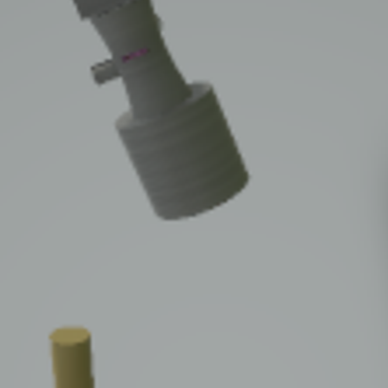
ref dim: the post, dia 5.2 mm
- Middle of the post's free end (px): [69, 334]
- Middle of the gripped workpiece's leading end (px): [202, 195]
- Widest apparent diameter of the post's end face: 41 px
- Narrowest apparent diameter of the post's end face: 18 px
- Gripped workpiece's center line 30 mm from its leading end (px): [123, 15]
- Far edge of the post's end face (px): [71, 326]
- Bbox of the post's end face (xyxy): [49, 326, 90, 344]
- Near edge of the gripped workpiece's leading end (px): [206, 212]
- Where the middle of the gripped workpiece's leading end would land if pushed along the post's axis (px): [202, 244]
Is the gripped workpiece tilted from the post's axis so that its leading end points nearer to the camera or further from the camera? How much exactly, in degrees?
Further, 1°
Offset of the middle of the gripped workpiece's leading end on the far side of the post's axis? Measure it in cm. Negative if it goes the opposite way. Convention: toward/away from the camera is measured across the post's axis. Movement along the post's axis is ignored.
3.00
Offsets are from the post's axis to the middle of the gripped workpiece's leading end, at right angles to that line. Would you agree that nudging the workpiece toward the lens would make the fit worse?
No
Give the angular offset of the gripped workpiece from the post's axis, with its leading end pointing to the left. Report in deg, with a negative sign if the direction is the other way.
-22
